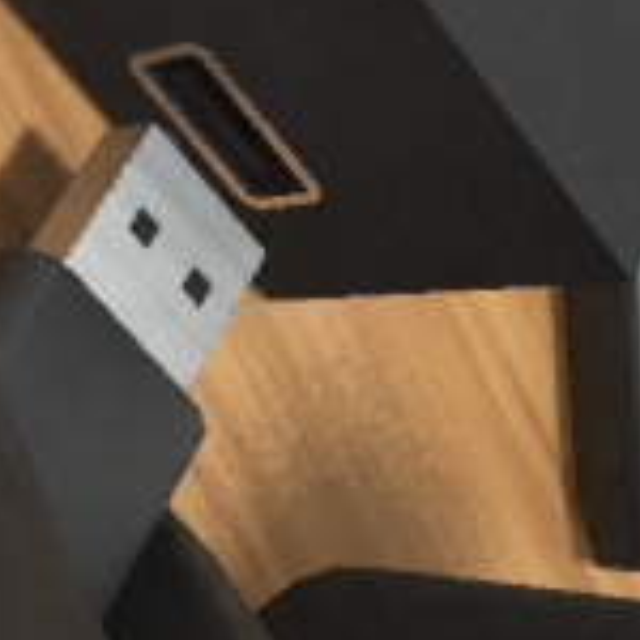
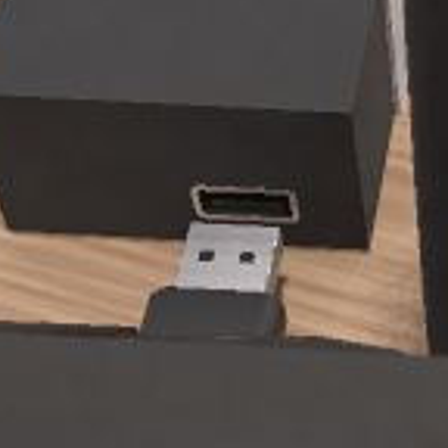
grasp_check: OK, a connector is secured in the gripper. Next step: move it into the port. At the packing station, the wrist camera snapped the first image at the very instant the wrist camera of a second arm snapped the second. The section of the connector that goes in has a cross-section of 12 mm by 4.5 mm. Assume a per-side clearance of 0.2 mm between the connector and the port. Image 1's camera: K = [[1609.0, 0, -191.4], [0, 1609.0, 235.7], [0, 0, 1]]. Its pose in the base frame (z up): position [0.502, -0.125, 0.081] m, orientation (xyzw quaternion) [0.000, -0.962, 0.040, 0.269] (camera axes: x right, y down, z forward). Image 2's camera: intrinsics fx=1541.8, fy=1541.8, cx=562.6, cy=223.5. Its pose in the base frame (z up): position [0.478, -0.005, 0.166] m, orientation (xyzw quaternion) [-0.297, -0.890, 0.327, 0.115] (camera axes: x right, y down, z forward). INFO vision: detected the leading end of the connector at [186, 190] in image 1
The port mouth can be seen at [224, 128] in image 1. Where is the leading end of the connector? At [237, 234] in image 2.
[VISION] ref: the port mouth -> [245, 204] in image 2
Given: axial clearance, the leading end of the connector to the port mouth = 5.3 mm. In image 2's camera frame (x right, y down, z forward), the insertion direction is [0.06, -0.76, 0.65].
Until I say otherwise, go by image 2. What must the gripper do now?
It's lined up and straight, so push it straight in.

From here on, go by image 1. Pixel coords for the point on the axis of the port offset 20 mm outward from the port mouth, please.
[73, 375]

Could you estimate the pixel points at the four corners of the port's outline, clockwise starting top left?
[139, 66], [195, 52], [310, 191], [251, 199]

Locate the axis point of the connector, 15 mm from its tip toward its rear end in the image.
[70, 380]

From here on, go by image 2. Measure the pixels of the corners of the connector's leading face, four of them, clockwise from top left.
[190, 221], [280, 225], [284, 247], [196, 243]

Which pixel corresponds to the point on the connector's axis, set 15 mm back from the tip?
[214, 324]

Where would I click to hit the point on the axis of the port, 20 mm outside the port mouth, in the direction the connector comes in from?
[214, 322]

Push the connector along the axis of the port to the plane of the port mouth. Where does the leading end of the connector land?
[245, 204]

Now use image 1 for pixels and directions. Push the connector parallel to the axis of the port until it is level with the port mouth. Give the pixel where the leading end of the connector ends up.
[224, 129]
